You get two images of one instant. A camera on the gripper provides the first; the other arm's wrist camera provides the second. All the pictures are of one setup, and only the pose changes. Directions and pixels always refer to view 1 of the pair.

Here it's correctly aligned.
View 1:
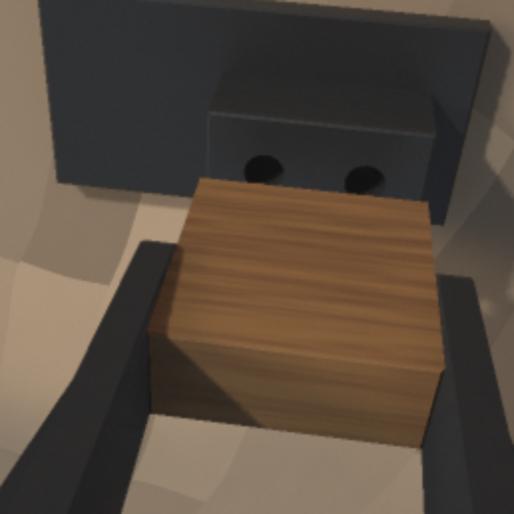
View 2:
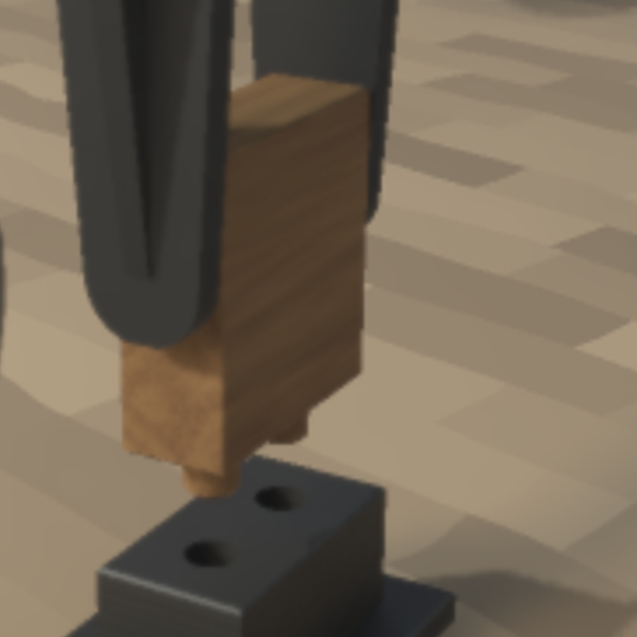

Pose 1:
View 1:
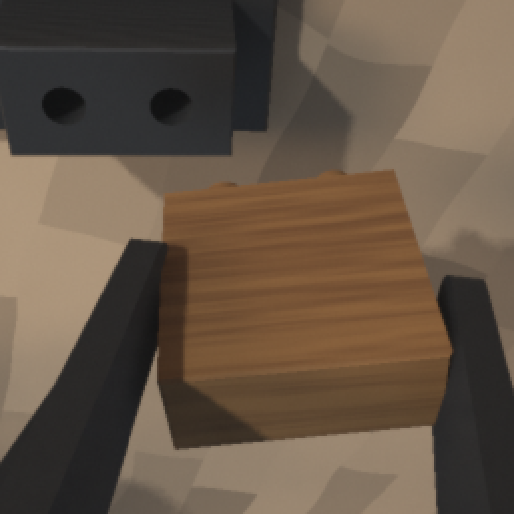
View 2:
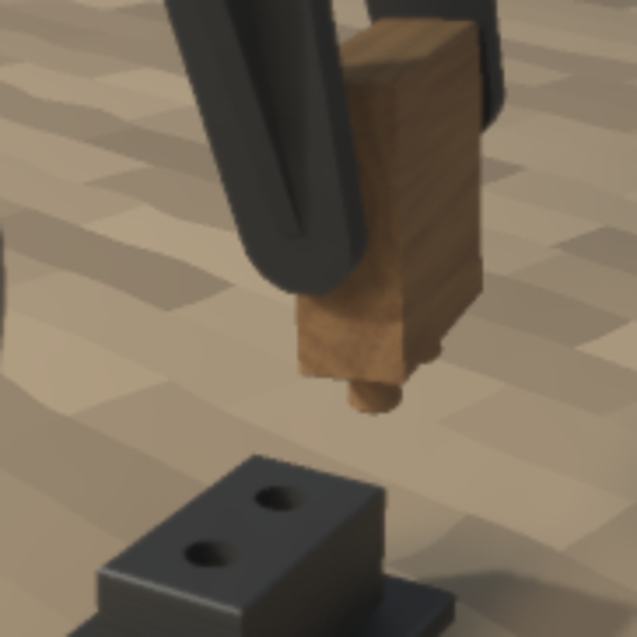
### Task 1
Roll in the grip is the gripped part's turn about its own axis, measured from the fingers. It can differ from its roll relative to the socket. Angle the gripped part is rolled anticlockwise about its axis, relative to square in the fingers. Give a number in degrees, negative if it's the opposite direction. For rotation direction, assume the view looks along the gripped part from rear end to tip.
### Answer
8
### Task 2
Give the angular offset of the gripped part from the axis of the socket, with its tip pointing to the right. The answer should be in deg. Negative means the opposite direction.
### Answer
1
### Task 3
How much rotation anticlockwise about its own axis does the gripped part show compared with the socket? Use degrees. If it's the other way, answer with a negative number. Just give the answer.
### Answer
8
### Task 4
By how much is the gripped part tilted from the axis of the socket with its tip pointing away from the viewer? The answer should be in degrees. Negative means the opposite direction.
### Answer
4

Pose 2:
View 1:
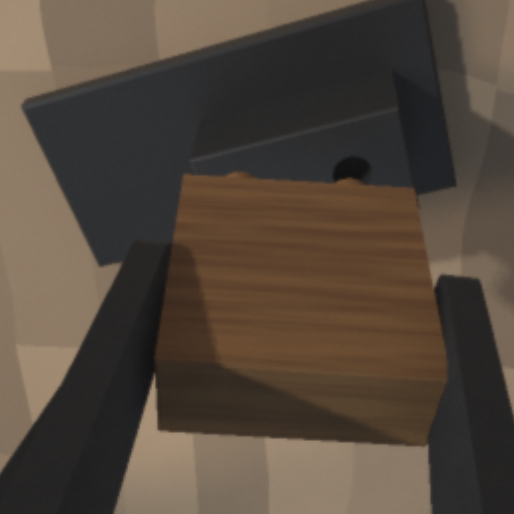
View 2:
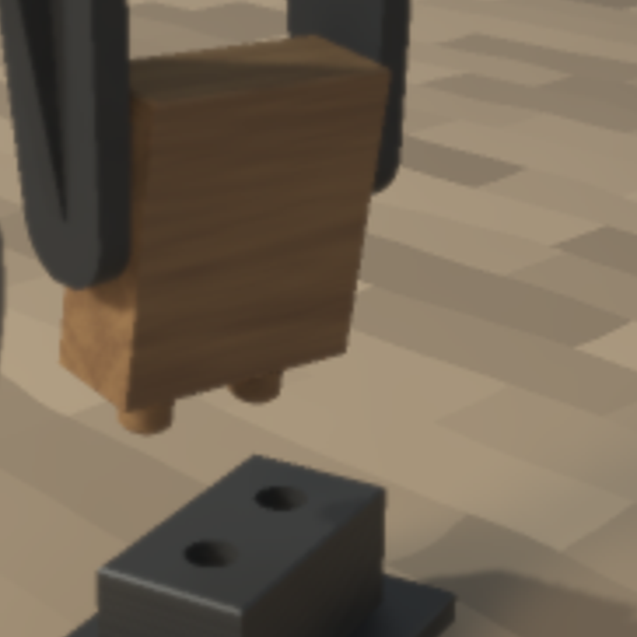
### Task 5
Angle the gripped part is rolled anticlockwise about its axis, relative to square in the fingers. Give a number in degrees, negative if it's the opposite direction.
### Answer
-1
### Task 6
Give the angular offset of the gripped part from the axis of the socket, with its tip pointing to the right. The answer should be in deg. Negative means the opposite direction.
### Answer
-2
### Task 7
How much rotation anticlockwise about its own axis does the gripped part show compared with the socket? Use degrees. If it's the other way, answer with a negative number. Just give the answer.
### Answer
-20
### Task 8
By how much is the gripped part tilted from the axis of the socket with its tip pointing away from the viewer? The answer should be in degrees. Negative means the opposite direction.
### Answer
-7

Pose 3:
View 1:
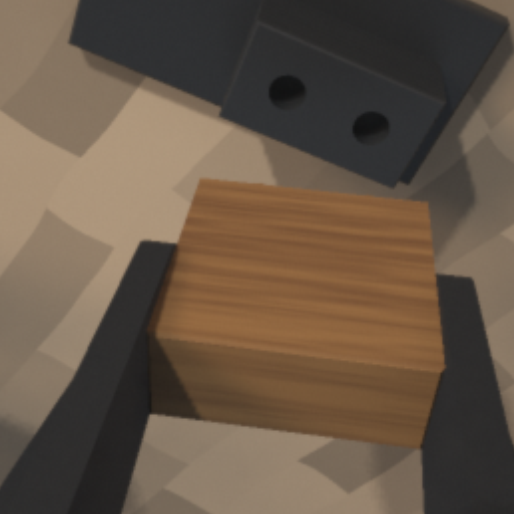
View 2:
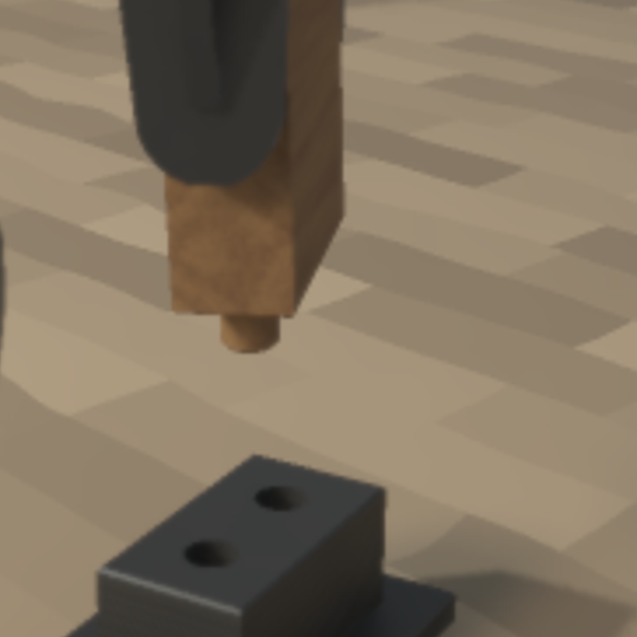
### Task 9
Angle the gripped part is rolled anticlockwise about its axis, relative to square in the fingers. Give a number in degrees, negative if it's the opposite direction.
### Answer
0
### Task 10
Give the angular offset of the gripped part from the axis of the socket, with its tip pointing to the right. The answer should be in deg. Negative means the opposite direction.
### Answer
0
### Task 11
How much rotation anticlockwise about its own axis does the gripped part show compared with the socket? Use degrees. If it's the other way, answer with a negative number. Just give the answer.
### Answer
19
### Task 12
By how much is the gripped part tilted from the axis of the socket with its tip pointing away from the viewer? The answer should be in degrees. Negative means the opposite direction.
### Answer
2

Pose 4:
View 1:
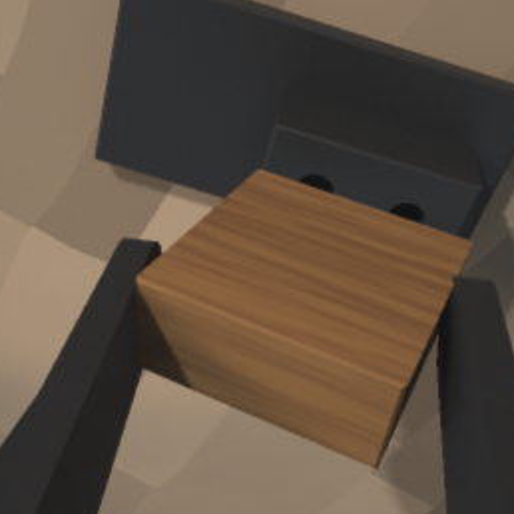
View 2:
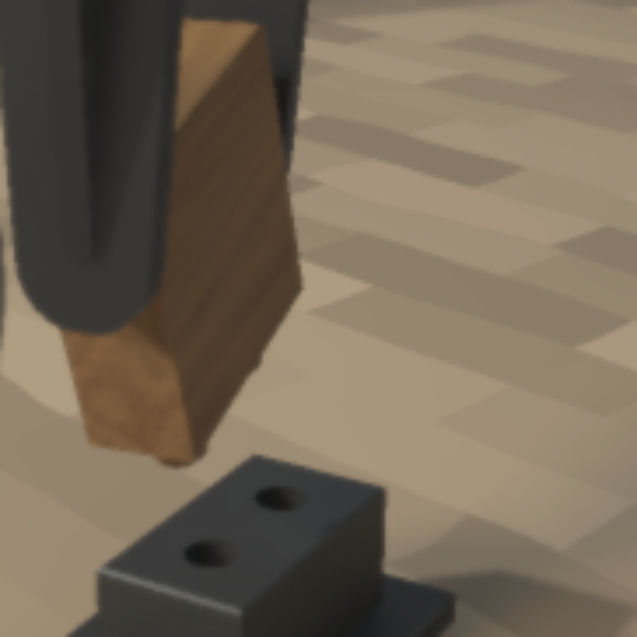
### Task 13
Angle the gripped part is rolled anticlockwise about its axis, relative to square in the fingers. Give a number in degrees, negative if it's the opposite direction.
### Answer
-5
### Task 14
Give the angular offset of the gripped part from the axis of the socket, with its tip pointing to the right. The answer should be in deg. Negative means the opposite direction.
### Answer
16
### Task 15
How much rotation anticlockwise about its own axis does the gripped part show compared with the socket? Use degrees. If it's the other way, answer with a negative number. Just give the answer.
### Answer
7
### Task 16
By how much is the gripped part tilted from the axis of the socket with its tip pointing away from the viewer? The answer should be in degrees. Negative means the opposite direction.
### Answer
5
